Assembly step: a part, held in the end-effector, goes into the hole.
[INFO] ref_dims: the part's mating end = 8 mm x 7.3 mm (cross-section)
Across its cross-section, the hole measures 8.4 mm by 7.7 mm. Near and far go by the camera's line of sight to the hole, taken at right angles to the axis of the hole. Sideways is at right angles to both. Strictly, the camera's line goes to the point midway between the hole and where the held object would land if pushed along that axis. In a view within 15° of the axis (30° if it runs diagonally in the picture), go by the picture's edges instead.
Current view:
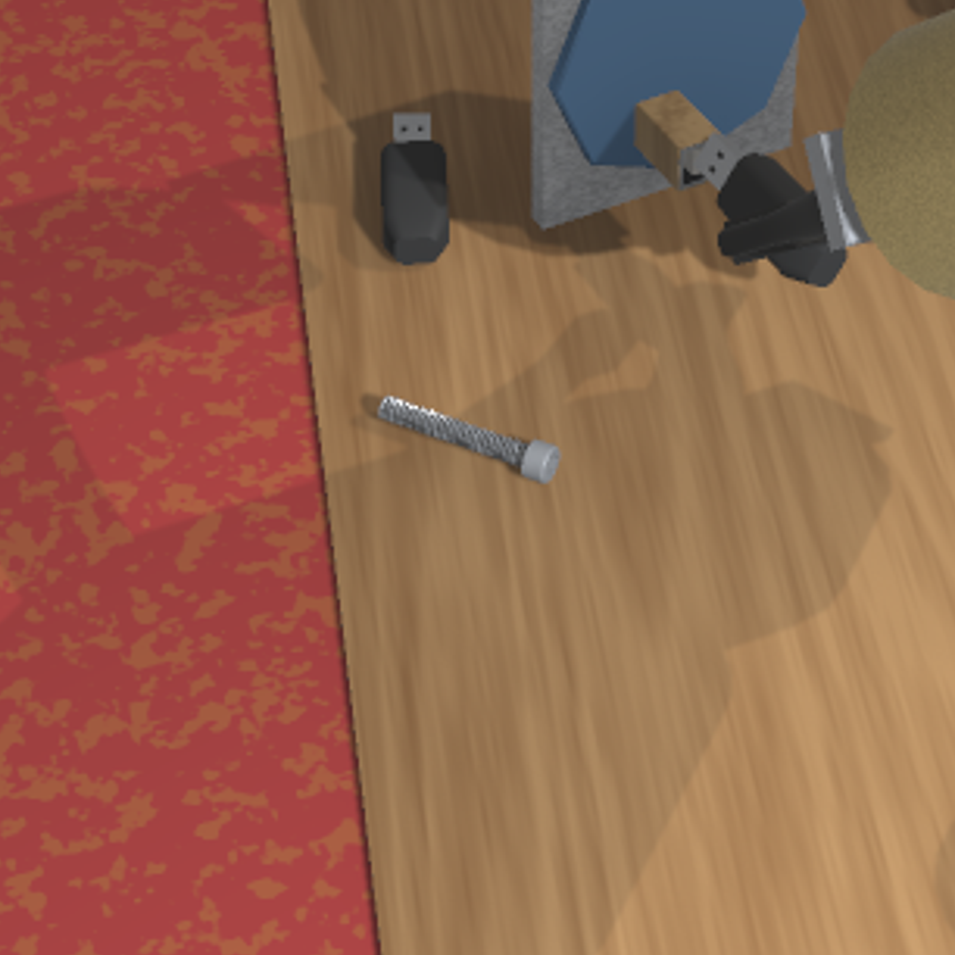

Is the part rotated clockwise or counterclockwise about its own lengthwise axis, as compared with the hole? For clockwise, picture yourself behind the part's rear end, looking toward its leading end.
clockwise
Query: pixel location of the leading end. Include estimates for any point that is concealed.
[714, 150]
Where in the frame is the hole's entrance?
[699, 163]
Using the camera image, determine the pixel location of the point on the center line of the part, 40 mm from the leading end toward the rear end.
[819, 258]
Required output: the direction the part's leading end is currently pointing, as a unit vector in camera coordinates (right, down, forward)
[-0.49, -0.60, 0.63]
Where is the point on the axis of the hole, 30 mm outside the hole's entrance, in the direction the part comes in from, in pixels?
[776, 244]
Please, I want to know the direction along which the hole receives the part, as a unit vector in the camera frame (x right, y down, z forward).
[-0.49, -0.60, 0.63]
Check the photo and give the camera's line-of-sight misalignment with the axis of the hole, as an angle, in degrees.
48 deg
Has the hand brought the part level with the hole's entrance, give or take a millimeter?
yes
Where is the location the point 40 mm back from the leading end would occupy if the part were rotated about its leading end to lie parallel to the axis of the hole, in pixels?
[819, 258]
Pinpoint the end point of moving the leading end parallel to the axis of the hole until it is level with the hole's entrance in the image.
[714, 150]
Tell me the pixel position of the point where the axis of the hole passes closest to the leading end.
[700, 164]
